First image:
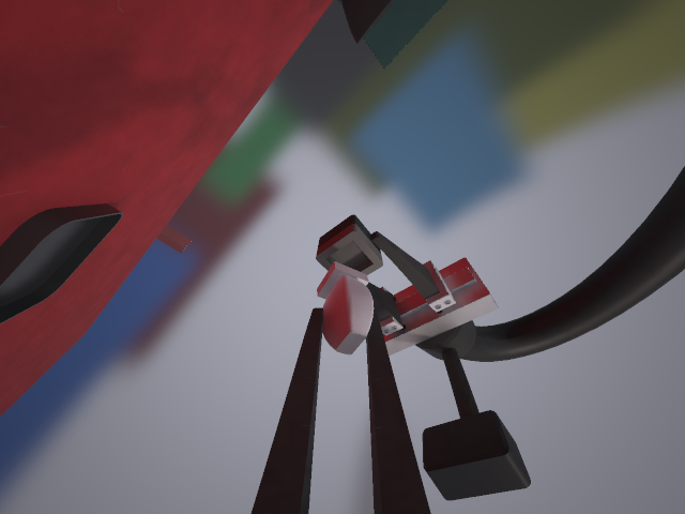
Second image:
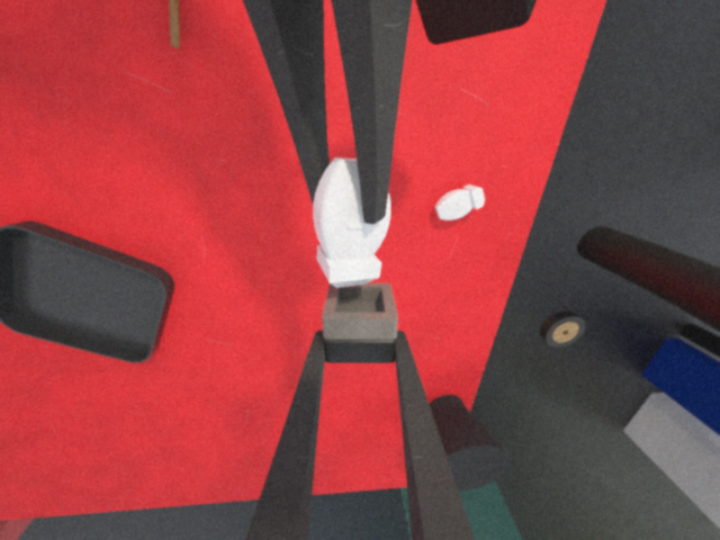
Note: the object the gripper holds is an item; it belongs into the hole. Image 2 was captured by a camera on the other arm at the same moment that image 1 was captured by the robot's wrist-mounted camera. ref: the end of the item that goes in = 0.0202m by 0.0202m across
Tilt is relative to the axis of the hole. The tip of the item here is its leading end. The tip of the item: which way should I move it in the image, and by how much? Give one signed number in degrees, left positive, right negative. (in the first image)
-6°
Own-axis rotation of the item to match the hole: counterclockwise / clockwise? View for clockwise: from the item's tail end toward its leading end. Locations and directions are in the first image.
clockwise
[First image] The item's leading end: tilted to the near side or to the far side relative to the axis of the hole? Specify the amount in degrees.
2° to the far side
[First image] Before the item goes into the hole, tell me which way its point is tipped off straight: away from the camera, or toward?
Away
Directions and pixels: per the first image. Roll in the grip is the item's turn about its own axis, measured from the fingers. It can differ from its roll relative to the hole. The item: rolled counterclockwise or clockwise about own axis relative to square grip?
clockwise
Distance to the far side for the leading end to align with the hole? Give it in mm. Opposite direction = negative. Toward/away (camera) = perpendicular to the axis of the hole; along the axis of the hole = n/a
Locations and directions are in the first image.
-3
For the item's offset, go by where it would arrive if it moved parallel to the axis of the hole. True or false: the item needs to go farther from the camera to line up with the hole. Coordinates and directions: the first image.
False
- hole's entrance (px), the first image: (349, 261)
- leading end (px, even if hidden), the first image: (340, 276)
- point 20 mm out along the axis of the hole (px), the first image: (350, 283)
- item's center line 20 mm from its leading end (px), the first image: (344, 299)
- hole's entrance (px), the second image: (359, 299)
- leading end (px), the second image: (345, 278)
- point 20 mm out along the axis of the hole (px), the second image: (359, 256)
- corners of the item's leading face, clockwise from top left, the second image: (328, 273), (353, 270), (363, 284), (336, 287)
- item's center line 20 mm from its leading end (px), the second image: (349, 233)
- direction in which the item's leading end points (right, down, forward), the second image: [-0.10, 0.88, 0.46]
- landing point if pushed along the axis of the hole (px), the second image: (346, 298)
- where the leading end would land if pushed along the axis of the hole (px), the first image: (341, 265)
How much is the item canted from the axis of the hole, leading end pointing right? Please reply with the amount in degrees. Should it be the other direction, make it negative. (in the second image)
-6
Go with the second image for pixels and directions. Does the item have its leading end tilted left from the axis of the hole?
yes
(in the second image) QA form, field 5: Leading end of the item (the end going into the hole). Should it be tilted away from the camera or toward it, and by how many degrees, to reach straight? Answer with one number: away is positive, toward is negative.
-3°
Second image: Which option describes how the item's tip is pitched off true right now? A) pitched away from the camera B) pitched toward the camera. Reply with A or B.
A
